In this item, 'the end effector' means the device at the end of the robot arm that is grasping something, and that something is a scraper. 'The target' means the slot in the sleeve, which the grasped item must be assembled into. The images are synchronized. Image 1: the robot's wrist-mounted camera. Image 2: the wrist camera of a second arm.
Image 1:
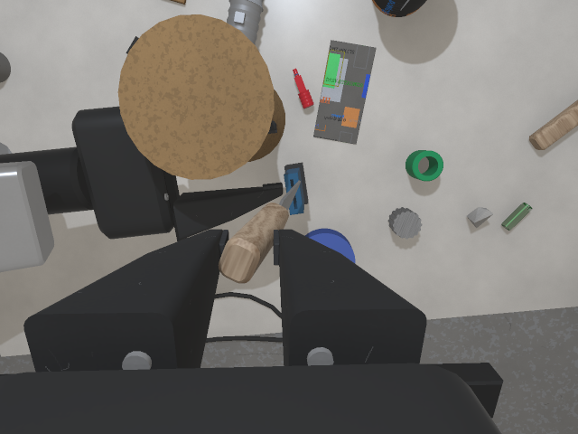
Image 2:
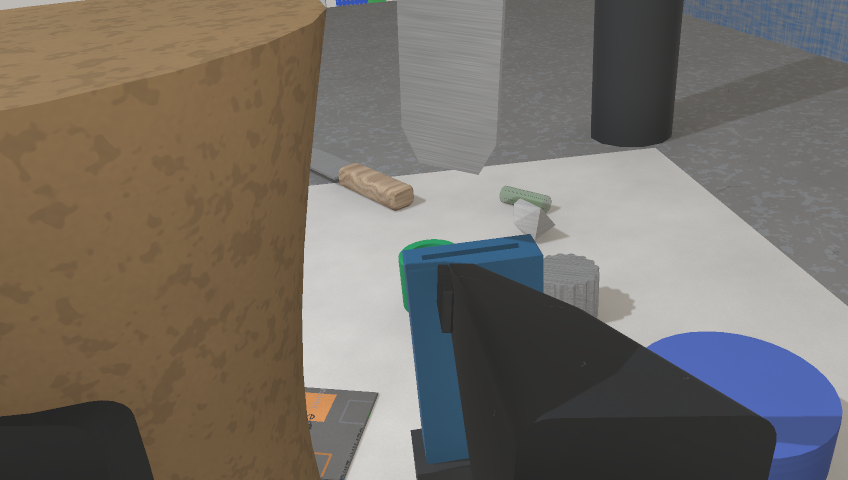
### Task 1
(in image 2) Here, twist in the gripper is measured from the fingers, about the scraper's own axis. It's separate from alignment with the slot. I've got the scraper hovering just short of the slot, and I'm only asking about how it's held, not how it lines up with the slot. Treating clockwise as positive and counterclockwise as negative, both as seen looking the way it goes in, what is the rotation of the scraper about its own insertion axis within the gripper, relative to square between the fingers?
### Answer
22°

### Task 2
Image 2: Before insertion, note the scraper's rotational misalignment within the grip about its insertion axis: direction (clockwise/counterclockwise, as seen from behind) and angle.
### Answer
Clockwise, 22°

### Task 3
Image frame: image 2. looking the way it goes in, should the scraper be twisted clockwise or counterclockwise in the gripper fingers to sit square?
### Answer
counterclockwise

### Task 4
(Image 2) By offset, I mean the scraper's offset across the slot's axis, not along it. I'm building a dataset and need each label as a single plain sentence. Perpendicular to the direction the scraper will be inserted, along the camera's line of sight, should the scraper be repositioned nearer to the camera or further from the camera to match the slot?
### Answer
It should be repositioned nearer to the camera.

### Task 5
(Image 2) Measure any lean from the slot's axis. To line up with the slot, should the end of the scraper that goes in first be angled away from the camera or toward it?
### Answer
toward

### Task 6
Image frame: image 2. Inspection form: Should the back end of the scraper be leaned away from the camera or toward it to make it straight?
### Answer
The back end should be leaned 8° away from the camera.

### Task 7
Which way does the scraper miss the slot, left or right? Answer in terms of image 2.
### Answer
left

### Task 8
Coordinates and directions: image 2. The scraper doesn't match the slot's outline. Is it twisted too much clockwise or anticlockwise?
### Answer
clockwise

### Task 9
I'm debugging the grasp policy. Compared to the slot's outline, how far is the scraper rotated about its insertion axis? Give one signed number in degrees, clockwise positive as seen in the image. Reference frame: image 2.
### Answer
33°

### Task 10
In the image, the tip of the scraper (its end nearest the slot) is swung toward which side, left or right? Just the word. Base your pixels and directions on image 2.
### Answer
left

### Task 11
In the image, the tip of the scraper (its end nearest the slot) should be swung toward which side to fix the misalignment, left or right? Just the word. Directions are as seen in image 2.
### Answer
right
